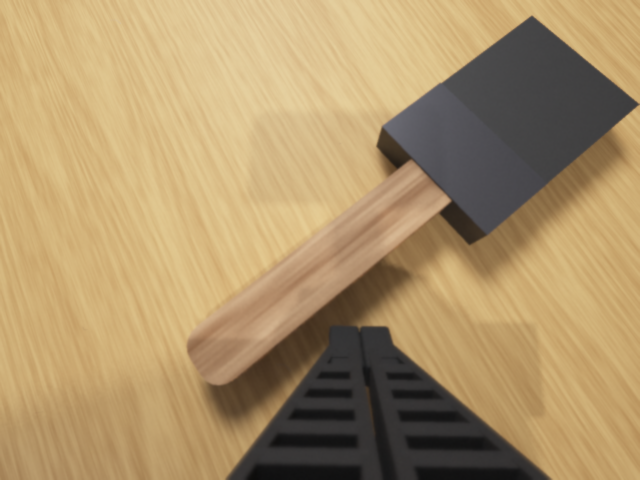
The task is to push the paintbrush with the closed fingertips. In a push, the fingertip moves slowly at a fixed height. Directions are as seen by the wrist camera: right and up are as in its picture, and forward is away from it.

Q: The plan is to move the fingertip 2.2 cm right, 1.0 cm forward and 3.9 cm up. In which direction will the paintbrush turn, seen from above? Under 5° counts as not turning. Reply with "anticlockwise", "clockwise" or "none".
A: clockwise

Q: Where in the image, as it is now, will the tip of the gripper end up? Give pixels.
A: [423, 206]
